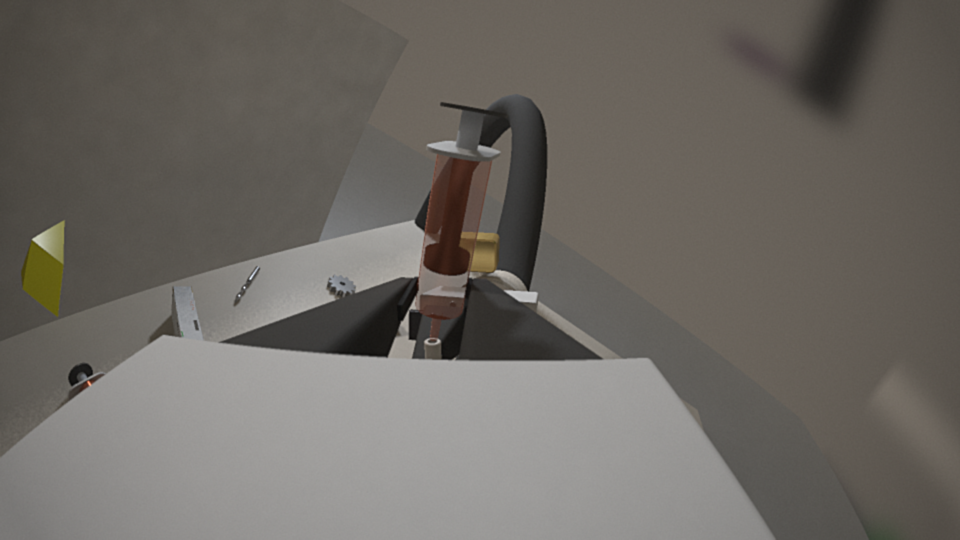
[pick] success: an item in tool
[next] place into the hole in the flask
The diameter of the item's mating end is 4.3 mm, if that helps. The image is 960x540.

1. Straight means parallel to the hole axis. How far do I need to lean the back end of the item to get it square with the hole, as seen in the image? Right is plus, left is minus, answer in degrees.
-9°
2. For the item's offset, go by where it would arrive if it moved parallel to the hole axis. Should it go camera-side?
No.
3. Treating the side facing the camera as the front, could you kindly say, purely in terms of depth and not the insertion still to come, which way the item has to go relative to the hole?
Toward the back
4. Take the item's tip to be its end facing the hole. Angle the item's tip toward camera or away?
toward
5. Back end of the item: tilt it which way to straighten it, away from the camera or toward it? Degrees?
Away from the camera, 9°
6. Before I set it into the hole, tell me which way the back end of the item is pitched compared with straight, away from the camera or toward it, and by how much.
Toward the camera by 9°
